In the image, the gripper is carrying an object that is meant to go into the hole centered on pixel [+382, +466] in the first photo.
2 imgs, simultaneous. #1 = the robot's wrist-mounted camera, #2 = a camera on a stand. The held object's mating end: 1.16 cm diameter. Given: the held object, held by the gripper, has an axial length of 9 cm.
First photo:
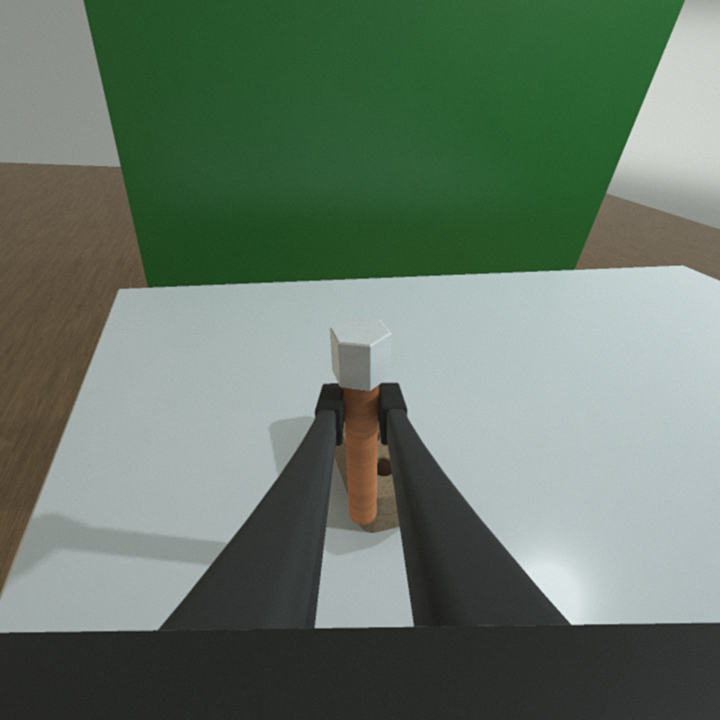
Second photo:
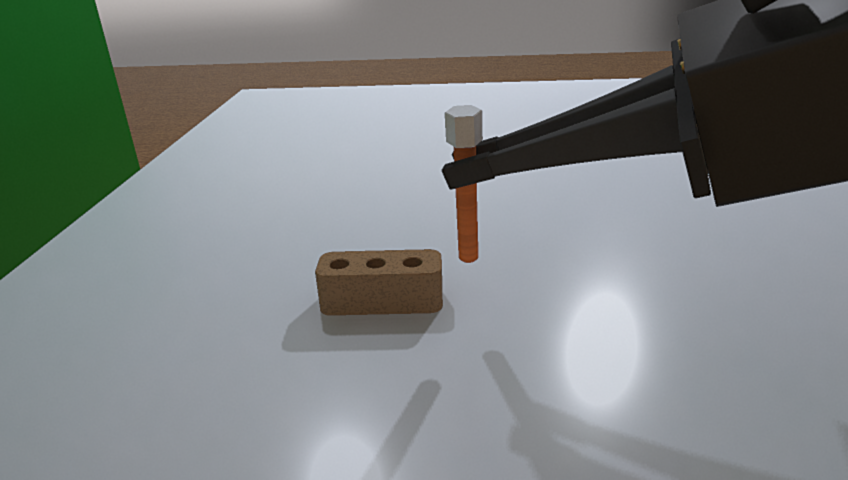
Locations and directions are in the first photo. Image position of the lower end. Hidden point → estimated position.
[362, 514]
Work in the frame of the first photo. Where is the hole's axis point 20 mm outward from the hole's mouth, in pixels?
[387, 439]
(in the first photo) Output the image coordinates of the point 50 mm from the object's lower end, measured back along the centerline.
[361, 427]
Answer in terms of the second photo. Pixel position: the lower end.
[468, 258]
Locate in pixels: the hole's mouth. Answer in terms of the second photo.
[412, 262]
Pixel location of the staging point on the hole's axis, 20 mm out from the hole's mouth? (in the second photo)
[410, 233]
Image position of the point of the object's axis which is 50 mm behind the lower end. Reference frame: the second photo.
[465, 181]
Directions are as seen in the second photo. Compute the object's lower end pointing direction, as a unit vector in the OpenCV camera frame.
[0.07, 0.84, 0.54]
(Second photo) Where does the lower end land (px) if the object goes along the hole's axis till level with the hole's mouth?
[468, 280]
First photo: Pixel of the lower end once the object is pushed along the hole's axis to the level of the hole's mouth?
[359, 534]
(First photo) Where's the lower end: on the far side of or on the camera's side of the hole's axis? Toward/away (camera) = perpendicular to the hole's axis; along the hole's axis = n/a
Camera's side
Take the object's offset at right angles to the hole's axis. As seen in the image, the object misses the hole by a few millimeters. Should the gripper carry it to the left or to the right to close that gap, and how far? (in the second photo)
To the left, 34.2 mm
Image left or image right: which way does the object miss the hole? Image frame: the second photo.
Image right
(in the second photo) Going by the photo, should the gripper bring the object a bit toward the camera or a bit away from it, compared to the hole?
A bit away from the camera, 24.0 mm.
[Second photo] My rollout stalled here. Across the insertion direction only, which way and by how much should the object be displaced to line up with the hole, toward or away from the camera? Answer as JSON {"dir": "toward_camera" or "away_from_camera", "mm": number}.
{"dir": "away_from_camera", "mm": 24.0}
